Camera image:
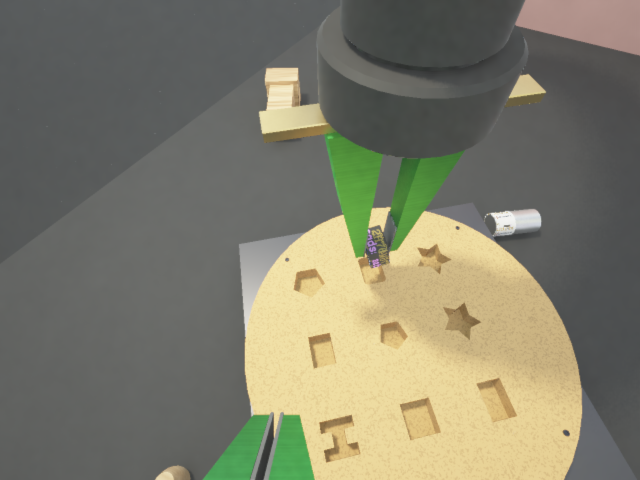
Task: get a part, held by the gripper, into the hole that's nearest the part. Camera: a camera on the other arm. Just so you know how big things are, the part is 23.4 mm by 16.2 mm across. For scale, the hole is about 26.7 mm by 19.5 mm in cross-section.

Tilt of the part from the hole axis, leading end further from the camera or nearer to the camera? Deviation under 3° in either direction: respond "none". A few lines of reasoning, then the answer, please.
Leading end at x=376, y=253
20 mm back along its center line: x=374, y=241
If it were straight, that would be at x=379, y=240
The difference has a component of 2.1 px nearer to the camera
At about 1.1 px/mm, that's 2.1 / 1.1 = 1.9 mm
Its top leans asin(1.9 / 20) = 5° that way, so its leading end points further from the camera
Answer: Further

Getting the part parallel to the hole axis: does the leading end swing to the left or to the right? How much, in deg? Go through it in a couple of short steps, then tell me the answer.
Leading end at x=376, y=253
20 mm back along its center line: x=374, y=241
If it were straight, that would be at x=379, y=240
The difference has a component of 4.7 px to the left
At about 1.33 px/mm, that's 4.7 / 1.33 = 3.5 mm
Its top leans asin(3.5 / 20) = 10° that way, so its leading end points to the right
Answer: Left, 10°

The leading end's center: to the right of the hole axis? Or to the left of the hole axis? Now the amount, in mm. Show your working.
Leading end at x=376, y=253, hole at x=371, y=269
Gap along the axis ≈ 30.3 mm
Pushed straight in, it lands at x=372, y=271
Its miss has a component of 0.8 px to the right
Scale that way ≈ 1.14 px/mm
Offset = 0.8 / 1.14 = 0.7 mm
Answer: Right, 0.7 mm

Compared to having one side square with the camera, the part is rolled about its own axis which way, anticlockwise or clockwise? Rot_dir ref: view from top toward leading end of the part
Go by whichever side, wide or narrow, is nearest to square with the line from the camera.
Anticlockwise

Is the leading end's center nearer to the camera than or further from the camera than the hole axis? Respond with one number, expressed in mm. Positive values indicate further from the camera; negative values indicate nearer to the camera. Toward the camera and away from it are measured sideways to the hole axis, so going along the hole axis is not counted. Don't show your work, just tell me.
-1.3

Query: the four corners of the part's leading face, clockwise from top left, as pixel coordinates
x=363, y=245, x=381, y=240, x=389, y=263, x=371, y=268

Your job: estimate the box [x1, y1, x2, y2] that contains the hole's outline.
[357, 255, 386, 285]

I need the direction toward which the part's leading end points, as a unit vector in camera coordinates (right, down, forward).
[0.21, 0.50, 0.84]

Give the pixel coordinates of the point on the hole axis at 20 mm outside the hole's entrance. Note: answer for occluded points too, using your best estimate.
x=374, y=258

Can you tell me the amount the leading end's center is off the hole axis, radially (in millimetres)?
1.4 mm
